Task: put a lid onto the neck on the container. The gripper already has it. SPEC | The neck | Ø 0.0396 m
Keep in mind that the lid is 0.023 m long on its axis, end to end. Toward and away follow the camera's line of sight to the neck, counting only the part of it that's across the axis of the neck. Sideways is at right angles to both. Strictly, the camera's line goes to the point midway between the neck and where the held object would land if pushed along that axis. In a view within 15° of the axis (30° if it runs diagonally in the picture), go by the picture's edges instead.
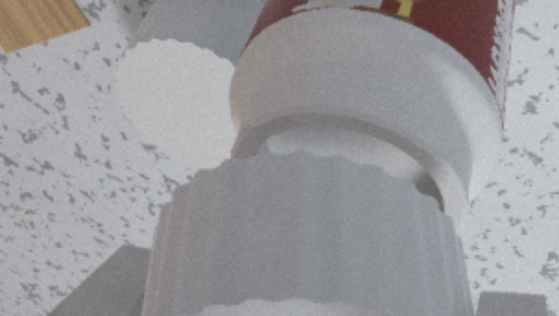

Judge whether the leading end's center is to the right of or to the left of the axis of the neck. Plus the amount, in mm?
3 mm left
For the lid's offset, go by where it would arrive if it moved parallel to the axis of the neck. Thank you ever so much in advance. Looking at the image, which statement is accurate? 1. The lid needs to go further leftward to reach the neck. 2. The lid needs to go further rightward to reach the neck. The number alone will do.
2
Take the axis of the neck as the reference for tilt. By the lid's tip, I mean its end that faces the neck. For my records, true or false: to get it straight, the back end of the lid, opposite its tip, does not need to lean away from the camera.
False
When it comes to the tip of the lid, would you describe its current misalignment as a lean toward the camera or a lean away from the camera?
Away
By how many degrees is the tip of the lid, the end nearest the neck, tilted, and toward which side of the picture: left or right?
11° to the left
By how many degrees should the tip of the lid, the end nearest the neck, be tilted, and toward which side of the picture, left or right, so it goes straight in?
11° to the right
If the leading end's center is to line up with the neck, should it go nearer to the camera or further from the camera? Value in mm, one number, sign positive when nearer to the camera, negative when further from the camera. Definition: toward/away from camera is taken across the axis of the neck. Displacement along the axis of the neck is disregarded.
-5
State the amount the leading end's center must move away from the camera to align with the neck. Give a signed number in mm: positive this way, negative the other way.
5
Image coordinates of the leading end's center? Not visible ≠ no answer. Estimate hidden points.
(309, 260)
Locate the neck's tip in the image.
(345, 197)
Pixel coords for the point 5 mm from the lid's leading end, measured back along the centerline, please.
(309, 288)
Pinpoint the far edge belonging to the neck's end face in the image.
(329, 259)
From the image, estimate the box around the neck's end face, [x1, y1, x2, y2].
[233, 112, 461, 266]
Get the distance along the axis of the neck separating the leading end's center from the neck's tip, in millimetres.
18
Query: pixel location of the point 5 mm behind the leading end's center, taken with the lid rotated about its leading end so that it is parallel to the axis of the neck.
(302, 288)
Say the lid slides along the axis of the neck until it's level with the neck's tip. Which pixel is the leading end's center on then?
(332, 171)
